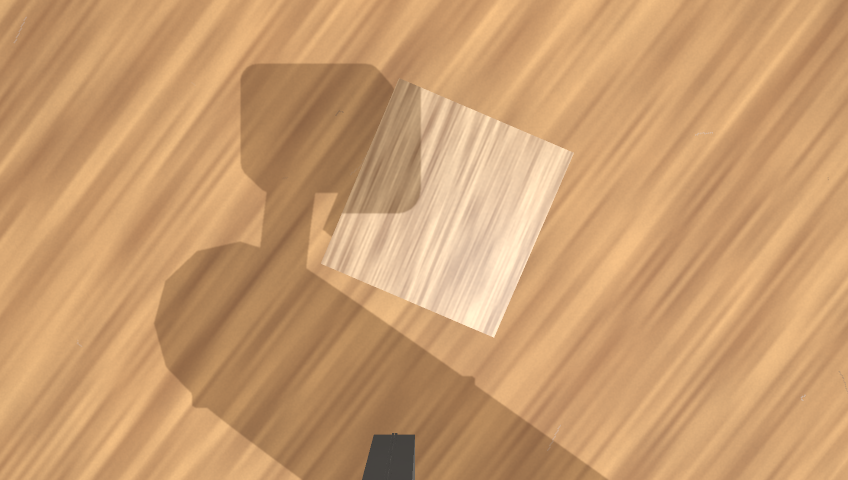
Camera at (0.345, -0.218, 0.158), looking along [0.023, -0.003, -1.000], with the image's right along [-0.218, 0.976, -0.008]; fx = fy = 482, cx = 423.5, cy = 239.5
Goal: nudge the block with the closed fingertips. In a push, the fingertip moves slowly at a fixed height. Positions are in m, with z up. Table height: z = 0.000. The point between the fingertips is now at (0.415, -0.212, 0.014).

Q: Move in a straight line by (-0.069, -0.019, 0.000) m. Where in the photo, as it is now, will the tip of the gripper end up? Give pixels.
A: (384, 219)

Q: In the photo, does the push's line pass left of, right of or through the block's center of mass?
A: Left of it

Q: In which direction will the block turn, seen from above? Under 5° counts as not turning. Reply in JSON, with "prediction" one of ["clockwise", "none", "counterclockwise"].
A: {"prediction": "clockwise"}
